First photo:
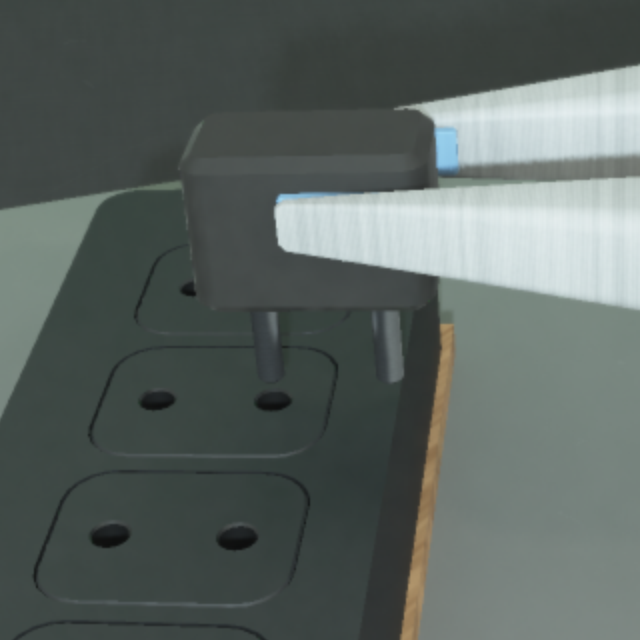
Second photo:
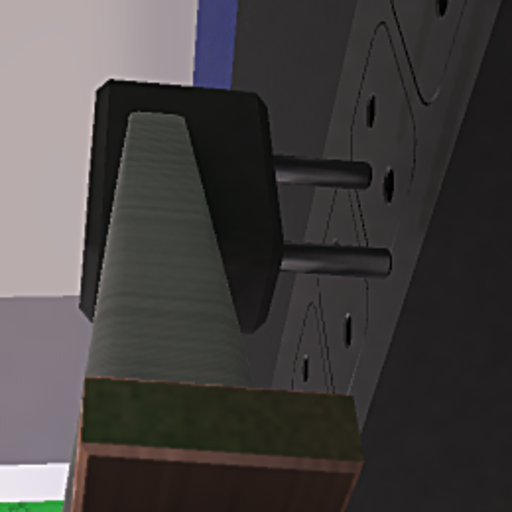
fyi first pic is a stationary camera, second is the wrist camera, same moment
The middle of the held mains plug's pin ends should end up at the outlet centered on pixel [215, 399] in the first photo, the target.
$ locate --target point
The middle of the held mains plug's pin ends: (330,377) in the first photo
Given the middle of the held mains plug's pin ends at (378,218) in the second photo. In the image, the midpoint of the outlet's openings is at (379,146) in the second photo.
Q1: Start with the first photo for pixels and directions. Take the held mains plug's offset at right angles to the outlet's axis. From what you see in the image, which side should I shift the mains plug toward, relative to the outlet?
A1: The left

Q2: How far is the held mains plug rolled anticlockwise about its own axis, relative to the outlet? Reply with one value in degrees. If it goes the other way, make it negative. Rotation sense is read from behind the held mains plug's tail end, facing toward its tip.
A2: 0

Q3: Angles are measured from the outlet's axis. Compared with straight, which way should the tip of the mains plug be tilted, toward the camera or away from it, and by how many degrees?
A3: Away from the camera, 2°

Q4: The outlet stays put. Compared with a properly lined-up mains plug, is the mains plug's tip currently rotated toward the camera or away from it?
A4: The tip is rotated 2° toward the camera.

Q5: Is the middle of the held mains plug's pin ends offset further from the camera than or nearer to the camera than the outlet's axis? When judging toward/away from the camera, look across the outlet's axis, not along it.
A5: Nearer

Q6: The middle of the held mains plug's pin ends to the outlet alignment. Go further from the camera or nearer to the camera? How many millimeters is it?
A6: Further, 2.8 mm
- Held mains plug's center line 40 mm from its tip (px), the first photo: (308,150)
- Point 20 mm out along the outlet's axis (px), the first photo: (200,293)
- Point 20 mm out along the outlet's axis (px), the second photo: (255,139)
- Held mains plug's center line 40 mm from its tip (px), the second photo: (108,196)
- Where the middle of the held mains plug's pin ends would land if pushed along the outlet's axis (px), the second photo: (400,219)
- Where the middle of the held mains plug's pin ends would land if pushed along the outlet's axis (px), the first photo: (332,394)

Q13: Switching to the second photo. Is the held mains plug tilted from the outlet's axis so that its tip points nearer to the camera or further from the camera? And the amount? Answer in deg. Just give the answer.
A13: Further, 1°
